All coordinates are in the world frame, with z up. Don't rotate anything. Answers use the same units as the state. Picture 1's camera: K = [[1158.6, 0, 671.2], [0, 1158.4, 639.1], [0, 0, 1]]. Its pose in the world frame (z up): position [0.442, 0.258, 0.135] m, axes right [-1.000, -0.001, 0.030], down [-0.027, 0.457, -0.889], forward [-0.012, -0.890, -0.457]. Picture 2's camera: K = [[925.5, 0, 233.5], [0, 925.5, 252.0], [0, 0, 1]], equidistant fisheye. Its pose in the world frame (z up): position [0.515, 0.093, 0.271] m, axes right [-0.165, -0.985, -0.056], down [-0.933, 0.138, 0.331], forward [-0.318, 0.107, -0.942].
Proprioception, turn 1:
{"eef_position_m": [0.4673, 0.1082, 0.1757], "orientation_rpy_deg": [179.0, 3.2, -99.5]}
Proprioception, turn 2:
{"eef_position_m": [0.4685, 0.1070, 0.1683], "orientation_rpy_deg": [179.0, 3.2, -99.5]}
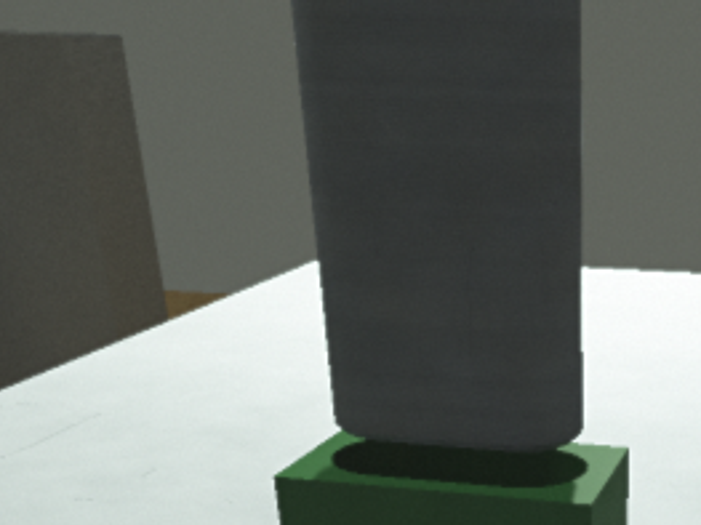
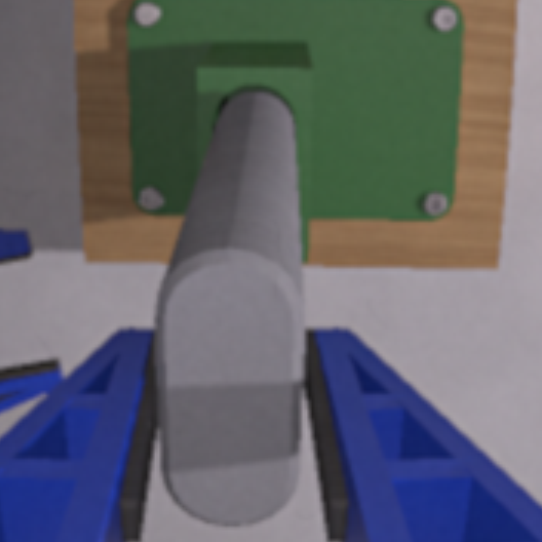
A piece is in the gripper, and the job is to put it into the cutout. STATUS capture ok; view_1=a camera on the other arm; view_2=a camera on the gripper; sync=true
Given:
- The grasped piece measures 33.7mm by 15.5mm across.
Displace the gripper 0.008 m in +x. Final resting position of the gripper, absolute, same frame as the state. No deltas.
[0.4765, 0.1070, 0.1683]
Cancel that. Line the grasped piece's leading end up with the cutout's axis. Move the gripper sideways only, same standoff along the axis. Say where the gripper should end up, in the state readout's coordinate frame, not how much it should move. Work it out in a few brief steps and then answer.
Now at [0.4685, 0.1070, 0.1683]
Move by [0.0001, 0.0005, 0.0000]
x: 0.4685 + 0.0001 = 0.4686
y: 0.1070 + 0.0005 = 0.1075
z: 0.1683 + 0.0000 = 0.1683
Final answer: [0.4686, 0.1075, 0.1683]
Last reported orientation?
[179.0, 3.2, -99.5]
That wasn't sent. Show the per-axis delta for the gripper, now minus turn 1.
[0.0012, -0.0012, -0.0074]
